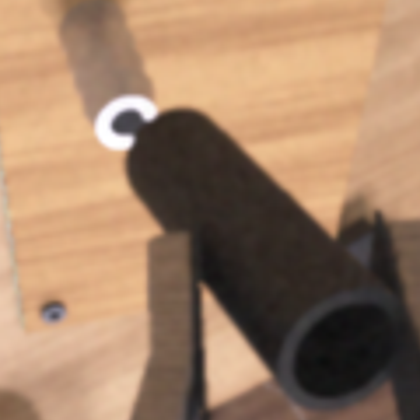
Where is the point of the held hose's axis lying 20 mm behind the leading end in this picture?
(237, 229)

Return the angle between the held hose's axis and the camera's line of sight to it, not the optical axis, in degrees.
31

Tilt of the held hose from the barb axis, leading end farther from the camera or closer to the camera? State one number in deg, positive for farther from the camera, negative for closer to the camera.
15

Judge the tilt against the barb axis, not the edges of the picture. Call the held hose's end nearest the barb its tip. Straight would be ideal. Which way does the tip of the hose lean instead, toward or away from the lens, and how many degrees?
Away from the lens, 15°

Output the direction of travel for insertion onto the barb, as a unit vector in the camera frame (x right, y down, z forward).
[-0.22, -0.79, 0.58]

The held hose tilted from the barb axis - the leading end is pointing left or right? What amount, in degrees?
9° left

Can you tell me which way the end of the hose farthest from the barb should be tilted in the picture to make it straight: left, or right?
Left

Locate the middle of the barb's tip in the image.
(127, 122)

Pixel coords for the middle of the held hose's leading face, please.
(174, 157)

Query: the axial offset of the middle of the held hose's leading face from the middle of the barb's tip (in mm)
8.1

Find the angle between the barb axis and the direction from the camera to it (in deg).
42

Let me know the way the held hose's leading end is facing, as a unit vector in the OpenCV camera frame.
[-0.28, -0.56, 0.78]

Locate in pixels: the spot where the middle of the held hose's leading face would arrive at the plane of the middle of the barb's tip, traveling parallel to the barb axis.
(157, 115)
